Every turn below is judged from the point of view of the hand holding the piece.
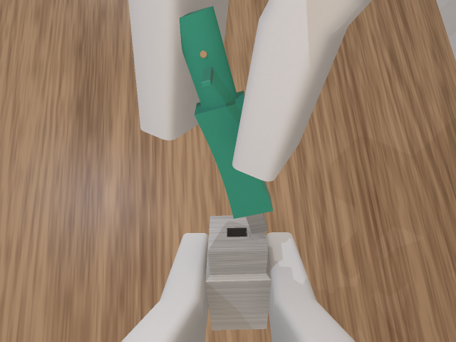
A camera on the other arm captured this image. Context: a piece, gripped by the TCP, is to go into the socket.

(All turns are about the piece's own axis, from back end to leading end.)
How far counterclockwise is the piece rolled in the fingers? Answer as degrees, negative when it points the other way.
+30

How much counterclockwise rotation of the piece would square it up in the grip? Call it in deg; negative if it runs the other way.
-30
